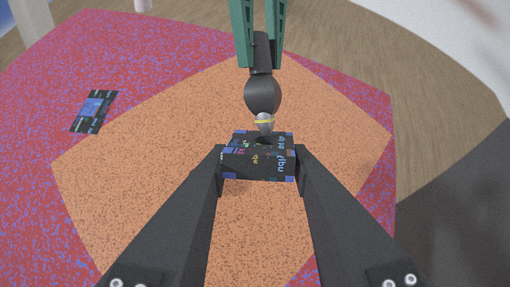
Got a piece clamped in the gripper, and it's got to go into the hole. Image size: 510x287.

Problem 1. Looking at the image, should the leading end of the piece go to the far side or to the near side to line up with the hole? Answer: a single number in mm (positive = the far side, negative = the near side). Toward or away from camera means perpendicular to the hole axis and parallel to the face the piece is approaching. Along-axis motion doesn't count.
-3.5

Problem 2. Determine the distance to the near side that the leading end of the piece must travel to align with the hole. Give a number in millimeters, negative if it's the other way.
+3.5

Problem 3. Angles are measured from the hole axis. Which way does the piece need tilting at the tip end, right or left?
Left

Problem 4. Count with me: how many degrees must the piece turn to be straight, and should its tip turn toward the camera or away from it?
10 degrees, away from the camera.

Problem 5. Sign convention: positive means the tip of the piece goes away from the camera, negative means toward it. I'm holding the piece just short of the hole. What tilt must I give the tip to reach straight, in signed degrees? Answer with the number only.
10
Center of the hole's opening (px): [268, 140]
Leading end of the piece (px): [267, 133]
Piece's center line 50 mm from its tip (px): [259, 56]
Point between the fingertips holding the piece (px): [260, 68]
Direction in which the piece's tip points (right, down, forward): [0.11, 0.98, 0.18]
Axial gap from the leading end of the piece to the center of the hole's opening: 3.5 mm
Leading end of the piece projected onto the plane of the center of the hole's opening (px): [267, 138]
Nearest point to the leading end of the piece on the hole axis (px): [268, 134]
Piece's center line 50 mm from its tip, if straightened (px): [269, 54]
